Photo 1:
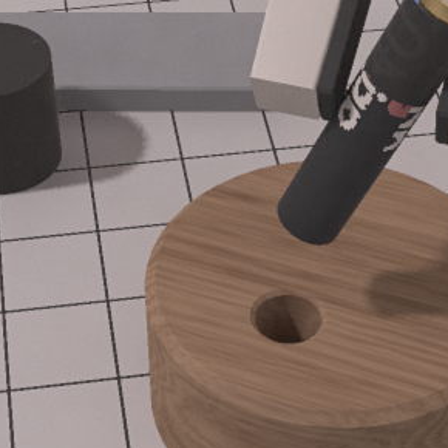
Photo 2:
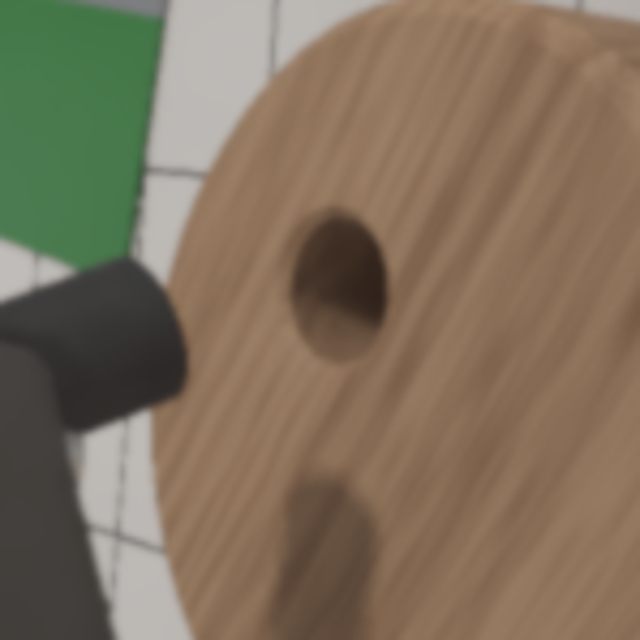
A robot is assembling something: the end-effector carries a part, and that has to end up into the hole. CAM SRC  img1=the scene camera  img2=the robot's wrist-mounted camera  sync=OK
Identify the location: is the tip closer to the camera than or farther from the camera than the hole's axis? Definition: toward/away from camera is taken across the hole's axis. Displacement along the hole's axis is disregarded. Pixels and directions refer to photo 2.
closer

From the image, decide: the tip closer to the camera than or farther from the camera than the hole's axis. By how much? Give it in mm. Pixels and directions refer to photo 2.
closer, 2.2 mm

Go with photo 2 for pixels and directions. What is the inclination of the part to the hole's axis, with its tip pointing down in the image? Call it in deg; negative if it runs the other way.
-19.9

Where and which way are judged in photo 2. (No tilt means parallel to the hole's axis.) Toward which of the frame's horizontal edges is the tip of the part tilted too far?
Toward the top edge

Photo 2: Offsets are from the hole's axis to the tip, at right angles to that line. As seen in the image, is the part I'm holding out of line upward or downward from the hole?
downward

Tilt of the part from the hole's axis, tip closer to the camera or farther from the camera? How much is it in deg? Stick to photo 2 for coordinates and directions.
closer, 9.7°

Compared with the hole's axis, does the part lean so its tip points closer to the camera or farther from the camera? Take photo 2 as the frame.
closer
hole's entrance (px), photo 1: (288, 315)
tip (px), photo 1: (307, 220)
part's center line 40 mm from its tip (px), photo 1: (434, 25)
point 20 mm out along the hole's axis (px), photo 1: (293, 224)
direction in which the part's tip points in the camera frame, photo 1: [-0.37, 0.56, 0.74]
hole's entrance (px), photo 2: (331, 290)
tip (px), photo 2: (150, 326)
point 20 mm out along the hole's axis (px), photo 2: (113, 283)
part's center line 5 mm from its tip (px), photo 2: (87, 350)
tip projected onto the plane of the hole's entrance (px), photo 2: (349, 329)
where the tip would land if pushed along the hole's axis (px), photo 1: (301, 303)

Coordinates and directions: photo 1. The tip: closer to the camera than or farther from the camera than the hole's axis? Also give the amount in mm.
farther, 3.0 mm
